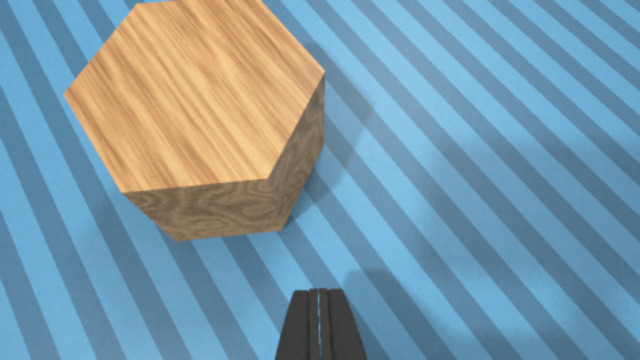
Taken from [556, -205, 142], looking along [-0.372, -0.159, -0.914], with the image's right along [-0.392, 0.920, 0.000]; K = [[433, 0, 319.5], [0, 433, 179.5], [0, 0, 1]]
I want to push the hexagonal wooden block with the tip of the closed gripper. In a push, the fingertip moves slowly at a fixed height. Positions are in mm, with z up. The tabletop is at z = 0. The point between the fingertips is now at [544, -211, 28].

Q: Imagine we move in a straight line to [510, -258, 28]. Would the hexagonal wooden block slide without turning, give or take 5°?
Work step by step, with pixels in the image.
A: The push goes from [318, 312] to [219, 140].
In the image, it goes mostly up.
The center of mass is at [213, 123]. Projected to the push's height, it's at [208, 112].
The push's line passes through the center of mass.
Pushing up, through the center of mass, slides it with almost no turn.
Answer: Yes.

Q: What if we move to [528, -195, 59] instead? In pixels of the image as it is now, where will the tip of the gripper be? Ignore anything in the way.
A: [426, 251]

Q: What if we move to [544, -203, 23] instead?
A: [345, 326]

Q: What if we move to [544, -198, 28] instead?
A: [366, 333]
